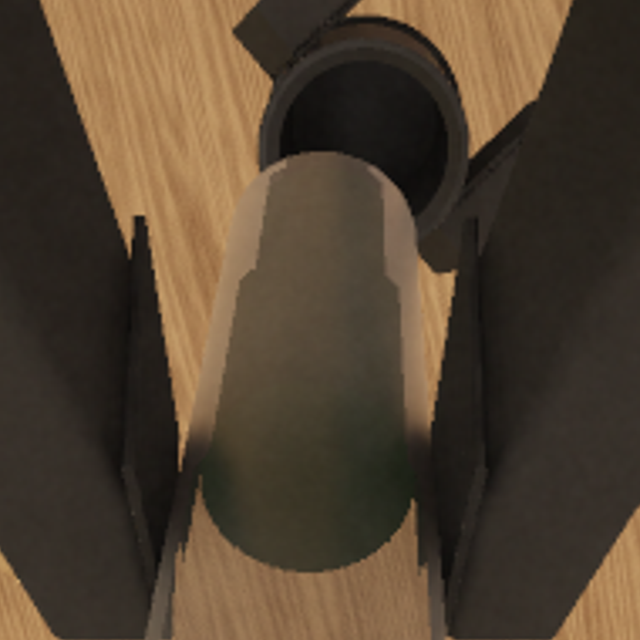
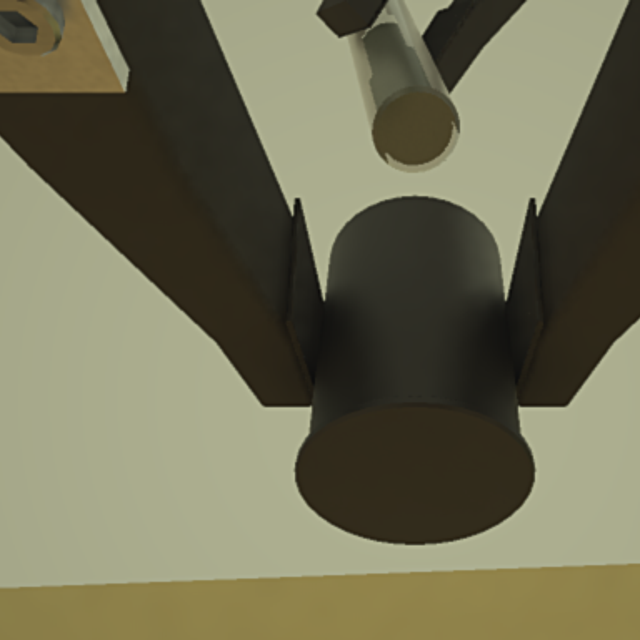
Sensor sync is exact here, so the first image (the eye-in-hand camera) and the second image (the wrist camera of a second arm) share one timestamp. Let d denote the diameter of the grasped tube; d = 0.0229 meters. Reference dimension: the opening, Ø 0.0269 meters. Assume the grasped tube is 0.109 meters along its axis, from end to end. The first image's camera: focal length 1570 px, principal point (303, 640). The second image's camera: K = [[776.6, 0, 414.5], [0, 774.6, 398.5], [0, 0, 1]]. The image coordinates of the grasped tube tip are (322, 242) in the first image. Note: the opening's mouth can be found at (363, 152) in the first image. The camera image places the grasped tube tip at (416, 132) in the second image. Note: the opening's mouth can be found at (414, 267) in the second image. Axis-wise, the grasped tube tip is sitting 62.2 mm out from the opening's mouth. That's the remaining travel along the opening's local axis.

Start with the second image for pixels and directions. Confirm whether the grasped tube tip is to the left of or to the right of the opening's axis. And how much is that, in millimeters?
0.5 mm right
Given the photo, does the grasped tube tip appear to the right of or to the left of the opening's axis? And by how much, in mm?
0.5 mm right
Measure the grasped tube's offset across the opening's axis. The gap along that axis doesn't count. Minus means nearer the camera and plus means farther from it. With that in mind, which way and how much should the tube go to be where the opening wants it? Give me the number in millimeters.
-5.9 mm
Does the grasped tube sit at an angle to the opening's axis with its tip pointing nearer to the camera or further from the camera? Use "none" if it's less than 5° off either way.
nearer
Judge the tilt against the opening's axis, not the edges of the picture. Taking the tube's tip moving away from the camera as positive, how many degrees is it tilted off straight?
-7°
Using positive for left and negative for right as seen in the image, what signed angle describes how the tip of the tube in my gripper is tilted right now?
-8°
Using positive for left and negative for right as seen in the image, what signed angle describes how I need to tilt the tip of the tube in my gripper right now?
8°
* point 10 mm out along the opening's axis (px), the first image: (363, 159)
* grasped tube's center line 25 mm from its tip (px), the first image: (317, 323)
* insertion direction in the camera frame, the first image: [0.04, -0.40, 0.91]
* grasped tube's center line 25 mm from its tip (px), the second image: (404, 96)
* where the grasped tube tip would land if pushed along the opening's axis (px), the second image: (417, 290)
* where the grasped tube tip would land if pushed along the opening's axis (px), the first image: (333, 175)
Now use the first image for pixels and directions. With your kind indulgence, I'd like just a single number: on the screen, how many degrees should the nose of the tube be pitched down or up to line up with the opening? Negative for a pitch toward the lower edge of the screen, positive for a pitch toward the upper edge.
-11°
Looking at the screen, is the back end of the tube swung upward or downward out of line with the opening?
downward
